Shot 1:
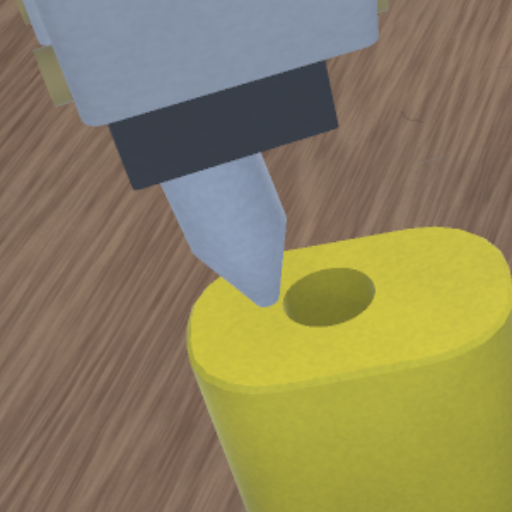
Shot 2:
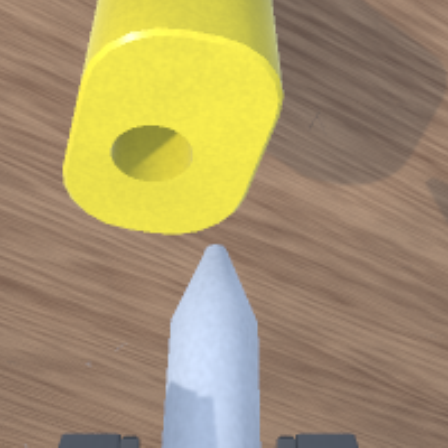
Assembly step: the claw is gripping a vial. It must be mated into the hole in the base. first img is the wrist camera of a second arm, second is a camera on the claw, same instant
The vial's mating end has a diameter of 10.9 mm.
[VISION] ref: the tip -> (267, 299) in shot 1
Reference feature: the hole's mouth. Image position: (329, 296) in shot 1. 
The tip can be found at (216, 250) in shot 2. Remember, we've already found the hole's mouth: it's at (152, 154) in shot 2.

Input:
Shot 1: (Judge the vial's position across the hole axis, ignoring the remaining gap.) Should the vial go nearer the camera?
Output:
No
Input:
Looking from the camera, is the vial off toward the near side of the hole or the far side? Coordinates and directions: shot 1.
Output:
Near side
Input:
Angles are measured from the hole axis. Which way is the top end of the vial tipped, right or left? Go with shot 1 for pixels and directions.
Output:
It's tipped left.
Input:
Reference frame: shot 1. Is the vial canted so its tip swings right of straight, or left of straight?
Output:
Right
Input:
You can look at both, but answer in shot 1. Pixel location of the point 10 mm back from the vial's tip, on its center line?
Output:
(237, 230)
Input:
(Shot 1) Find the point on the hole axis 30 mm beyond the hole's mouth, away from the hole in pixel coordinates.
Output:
(270, 87)
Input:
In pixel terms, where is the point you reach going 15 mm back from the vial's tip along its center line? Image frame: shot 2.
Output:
(213, 369)
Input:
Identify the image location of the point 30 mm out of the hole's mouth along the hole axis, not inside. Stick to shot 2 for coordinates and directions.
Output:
(133, 379)
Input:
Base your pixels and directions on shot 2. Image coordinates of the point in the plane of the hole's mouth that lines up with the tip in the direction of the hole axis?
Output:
(215, 191)
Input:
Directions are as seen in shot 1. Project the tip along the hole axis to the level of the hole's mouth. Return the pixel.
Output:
(287, 360)
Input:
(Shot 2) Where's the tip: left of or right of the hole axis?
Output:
right
